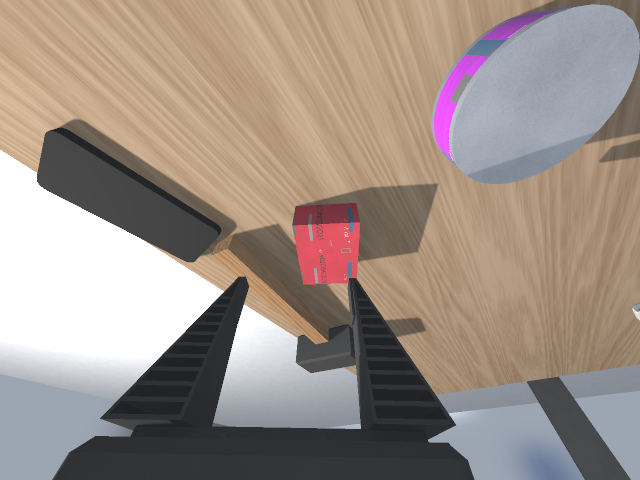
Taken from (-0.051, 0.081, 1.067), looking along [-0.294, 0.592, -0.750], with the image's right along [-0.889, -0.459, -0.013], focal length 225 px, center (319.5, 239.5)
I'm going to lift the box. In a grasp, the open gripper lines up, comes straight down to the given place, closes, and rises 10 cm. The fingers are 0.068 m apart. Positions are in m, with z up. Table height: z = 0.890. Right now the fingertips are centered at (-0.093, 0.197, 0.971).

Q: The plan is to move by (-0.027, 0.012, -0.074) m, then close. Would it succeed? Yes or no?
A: Yes

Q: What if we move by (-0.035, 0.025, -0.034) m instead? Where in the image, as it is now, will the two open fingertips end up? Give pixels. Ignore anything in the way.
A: (288, 278) and (363, 279)

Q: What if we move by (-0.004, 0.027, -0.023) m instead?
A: (250, 279) and (332, 280)
